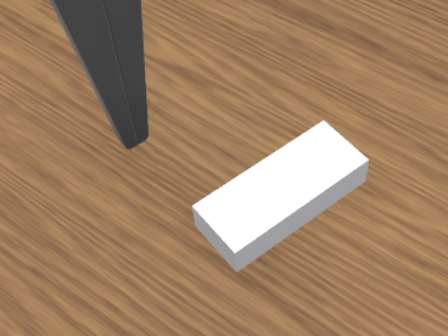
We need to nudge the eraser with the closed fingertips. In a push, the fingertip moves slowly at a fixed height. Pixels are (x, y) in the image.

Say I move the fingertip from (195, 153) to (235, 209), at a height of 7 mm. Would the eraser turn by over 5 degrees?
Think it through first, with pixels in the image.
In the image, it goes mostly down.
The center of mass is at (282, 193).
The push's line passes left of the center of mass.
Pushing down, left of the center of mass, turns it counterclockwise.
Answer: Yes.
